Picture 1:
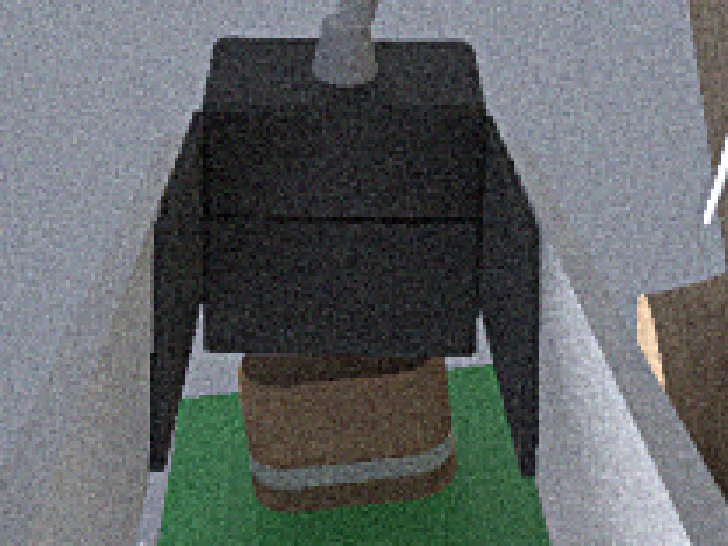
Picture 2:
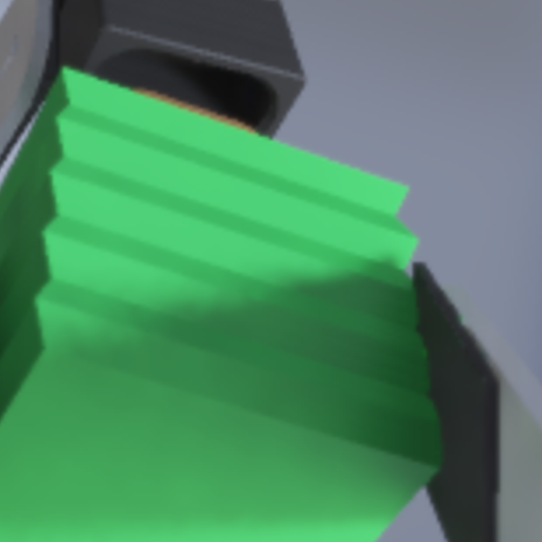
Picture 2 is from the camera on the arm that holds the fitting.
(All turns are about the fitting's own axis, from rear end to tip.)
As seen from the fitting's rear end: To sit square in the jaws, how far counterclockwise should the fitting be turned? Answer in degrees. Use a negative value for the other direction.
+23

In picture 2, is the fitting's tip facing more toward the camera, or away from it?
Away

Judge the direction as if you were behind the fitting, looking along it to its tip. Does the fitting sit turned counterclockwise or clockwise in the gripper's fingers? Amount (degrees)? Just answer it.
Clockwise, 23 degrees

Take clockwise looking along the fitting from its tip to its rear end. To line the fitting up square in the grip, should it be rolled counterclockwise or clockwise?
Clockwise
